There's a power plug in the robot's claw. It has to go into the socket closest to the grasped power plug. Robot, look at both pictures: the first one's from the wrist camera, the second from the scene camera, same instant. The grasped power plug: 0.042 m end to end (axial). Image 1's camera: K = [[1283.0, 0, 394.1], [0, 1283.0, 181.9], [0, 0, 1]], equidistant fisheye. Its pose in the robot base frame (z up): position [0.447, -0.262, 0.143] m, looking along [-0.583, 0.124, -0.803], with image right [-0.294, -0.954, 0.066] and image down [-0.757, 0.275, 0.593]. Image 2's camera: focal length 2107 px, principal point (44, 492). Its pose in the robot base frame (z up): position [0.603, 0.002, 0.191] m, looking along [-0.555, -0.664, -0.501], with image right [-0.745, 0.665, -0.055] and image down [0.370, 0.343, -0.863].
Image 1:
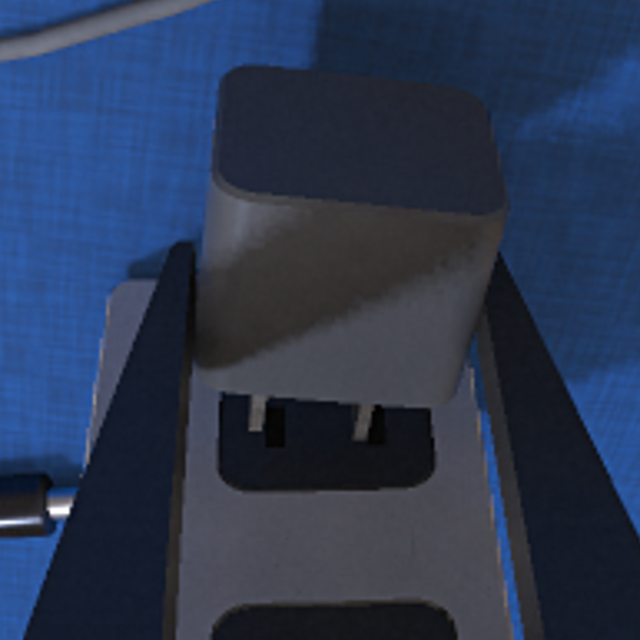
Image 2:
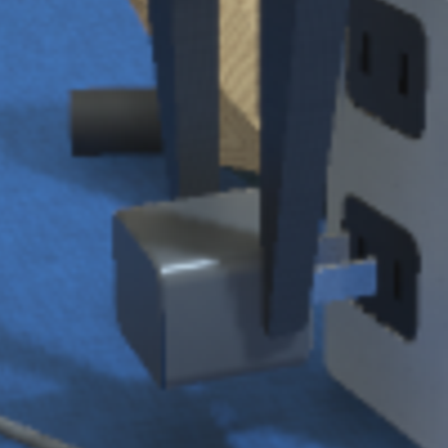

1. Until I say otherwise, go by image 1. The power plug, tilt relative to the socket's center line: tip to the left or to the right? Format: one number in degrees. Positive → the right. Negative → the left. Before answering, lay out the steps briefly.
Tip at (306, 418)
30 mm back along its center line: (342, 227)
If it were straight, that would be at (302, 227)
The difference has a component of 40.3 px to the right
At about 9.29 px/mm, that's 40.3 / 9.29 = 4.3 mm
Its back end leans asin(4.3 / 30) = 8° that way, so its tip points to the left
So: -8

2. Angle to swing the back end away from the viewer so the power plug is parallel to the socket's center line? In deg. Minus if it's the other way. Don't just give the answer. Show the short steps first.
If it were straight, the power plug would be seen about 43° from end-on
It's seen about 44° from end-on
Its back end leans 44 - 43 = 1° away from the viewer, so its tip points toward the viewer
So: -1

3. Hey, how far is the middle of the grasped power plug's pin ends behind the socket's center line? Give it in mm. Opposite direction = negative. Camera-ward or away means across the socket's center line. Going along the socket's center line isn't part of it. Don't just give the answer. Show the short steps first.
Image 1: tip at (306, 418), socket at (325, 425)
Image 2: tip at (362, 261), socket at (379, 267)
Let g be the gap along the axis, d the offset away from image 1's camera, and s the offset to the right in image 1
s ≈ -2.3 mm
In image 1 it looks 0.9 mm out along the axis: 0.68 g + 0.73 d + 0.01 s = 0.9
In image 2 it looks -1.8 mm across the axis (down is positive): 0.88 d - 0.47 s = -1.8
Solving: g = 4.9 mm, d = -3.3 mm
So: -3.3
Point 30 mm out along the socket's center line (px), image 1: (323, 242)
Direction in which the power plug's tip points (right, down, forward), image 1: [-0.17, 0.80, 0.57]
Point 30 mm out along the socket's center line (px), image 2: (231, 303)
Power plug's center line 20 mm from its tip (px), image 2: (256, 279)
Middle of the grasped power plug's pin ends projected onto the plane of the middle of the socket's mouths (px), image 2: (386, 256)
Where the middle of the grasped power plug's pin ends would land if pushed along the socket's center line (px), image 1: (307, 444)
